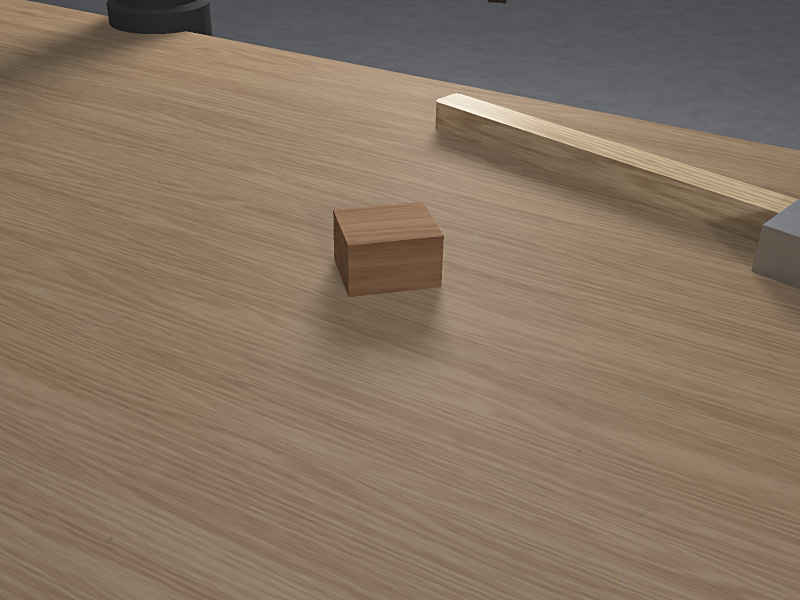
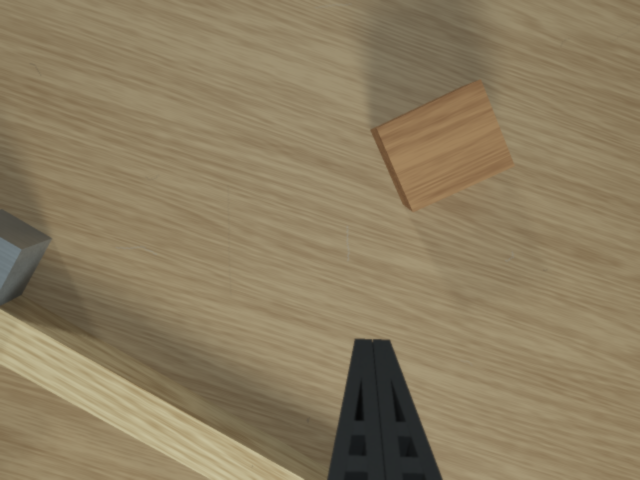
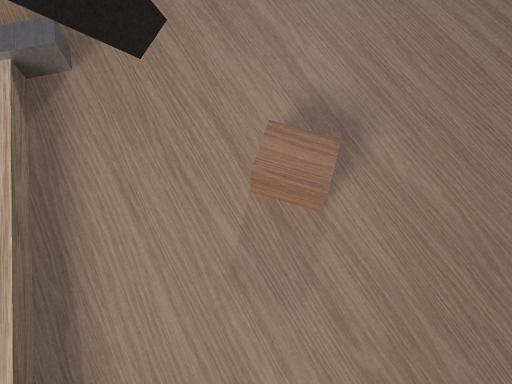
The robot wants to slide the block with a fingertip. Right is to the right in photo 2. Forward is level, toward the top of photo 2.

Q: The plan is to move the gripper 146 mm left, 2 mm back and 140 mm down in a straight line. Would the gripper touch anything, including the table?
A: Yes.
